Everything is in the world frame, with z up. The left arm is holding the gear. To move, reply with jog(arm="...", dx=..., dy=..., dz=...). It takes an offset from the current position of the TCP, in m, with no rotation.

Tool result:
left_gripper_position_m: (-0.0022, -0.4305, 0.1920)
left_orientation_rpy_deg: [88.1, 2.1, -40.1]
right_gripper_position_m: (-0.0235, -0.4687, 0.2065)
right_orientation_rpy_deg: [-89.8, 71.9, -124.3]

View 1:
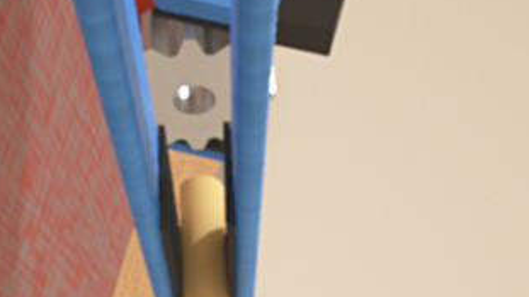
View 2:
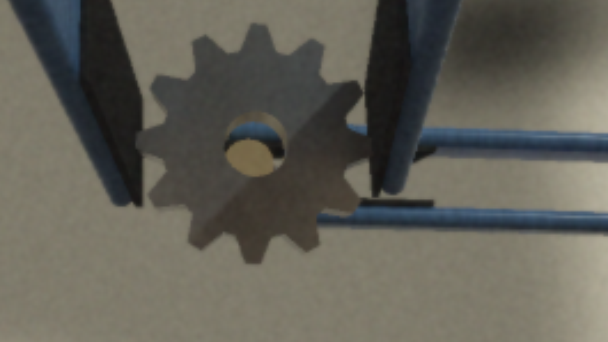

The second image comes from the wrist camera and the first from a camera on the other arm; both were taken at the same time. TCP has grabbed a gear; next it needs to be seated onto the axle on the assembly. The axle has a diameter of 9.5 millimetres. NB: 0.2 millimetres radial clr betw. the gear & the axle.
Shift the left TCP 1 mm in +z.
jog(arm="left", dx=0.0000, dy=0.0000, dz=0.0010)
